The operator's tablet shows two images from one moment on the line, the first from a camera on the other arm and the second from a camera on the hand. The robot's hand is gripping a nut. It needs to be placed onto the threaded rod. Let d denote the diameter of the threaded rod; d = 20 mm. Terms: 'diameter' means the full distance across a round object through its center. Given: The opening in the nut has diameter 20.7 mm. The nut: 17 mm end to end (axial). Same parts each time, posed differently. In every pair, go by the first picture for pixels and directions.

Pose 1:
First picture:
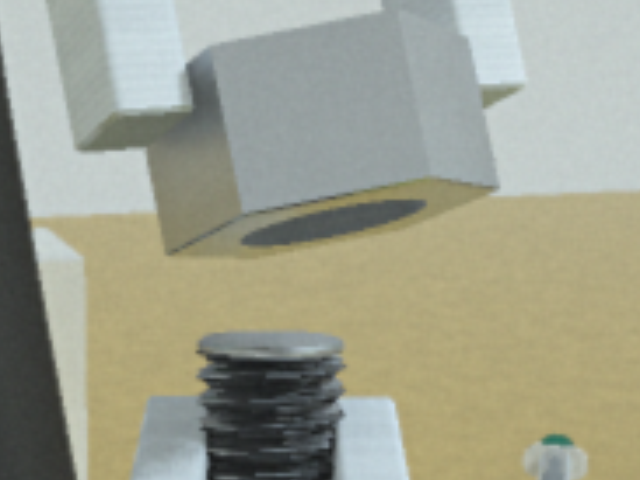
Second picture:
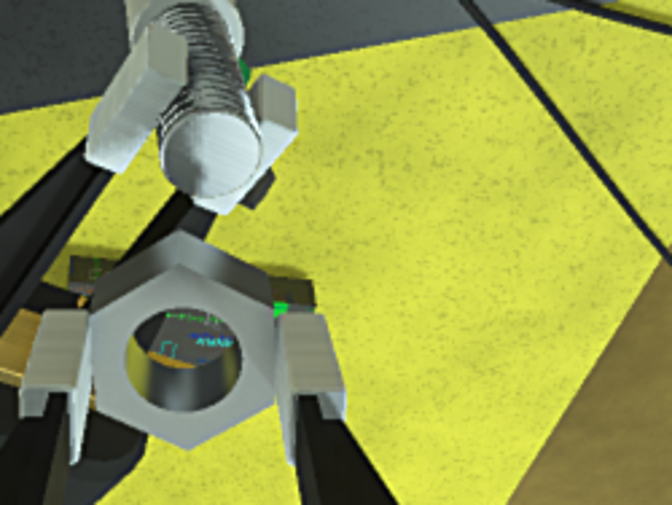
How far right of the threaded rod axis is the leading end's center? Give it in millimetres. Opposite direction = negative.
+7.1

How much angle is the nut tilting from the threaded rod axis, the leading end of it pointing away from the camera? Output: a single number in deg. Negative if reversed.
-11

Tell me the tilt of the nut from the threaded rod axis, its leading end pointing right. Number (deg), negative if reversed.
+12

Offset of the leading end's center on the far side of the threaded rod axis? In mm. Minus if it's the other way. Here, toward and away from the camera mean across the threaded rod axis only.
-26.1

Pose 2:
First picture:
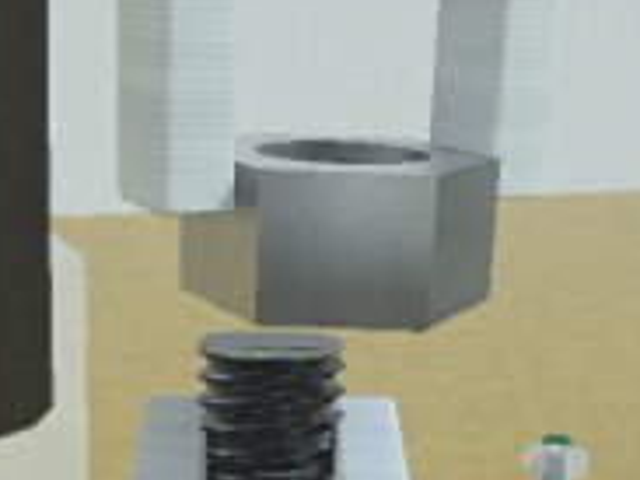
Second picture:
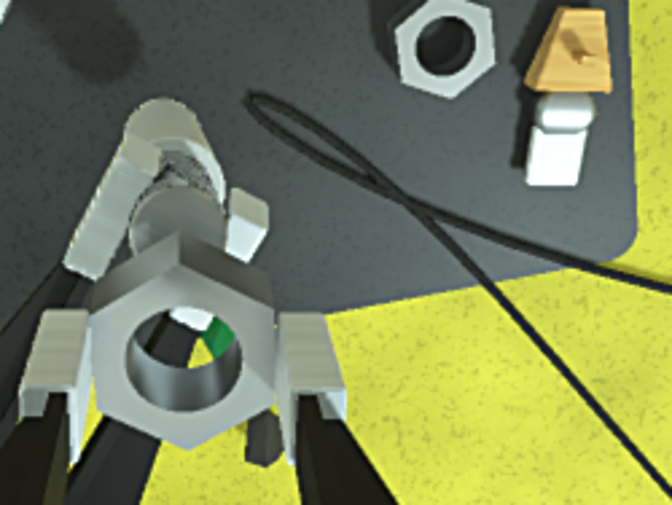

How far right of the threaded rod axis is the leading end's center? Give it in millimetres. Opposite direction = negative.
+7.8

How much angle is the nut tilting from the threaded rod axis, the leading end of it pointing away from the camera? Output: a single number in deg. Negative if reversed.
+8

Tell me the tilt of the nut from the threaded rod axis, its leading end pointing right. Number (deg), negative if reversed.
-1

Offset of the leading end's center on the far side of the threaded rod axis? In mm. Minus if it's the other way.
-12.9
